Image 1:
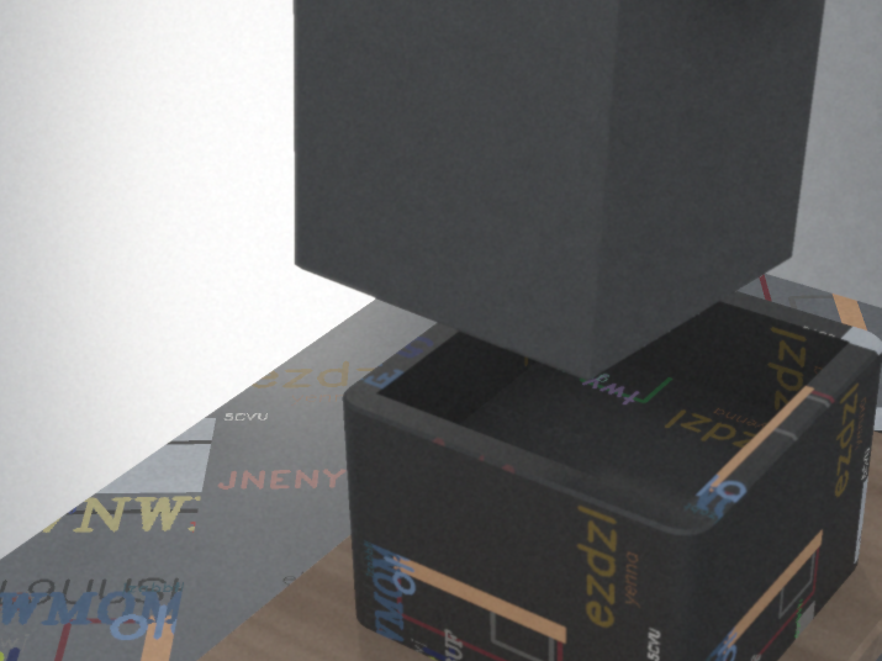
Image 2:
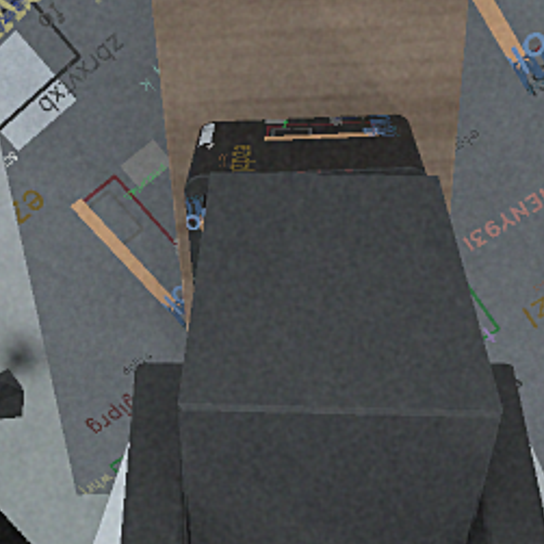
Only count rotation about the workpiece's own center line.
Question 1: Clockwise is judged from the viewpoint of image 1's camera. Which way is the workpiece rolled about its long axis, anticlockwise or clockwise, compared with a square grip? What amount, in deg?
0°
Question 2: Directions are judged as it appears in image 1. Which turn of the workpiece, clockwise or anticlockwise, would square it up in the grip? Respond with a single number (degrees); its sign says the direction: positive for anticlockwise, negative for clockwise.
0
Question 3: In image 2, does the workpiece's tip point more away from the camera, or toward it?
Away
